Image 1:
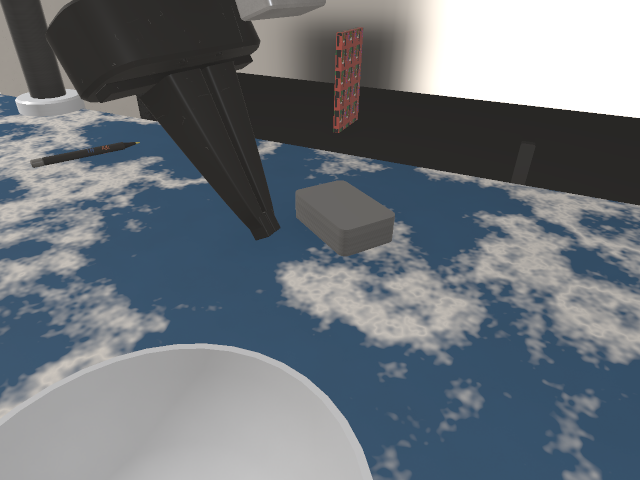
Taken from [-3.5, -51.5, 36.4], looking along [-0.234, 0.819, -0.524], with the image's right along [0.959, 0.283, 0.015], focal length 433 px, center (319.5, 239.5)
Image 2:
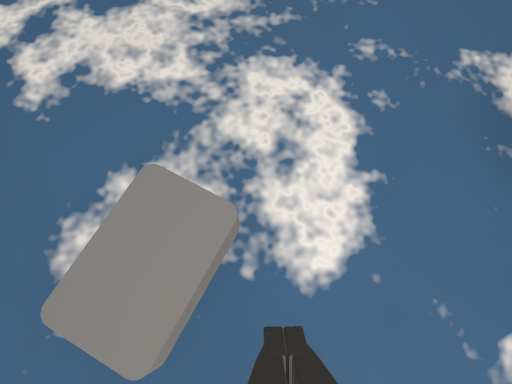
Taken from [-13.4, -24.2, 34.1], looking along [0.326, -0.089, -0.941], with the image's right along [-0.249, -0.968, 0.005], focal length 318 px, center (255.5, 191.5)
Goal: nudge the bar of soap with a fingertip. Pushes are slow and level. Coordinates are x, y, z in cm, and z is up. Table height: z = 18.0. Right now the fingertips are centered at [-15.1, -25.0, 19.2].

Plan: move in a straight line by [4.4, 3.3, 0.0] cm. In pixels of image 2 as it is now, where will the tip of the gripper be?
[187, 259]

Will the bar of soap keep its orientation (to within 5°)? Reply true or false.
false

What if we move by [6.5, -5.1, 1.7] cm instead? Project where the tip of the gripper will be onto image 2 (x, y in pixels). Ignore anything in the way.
[354, 164]
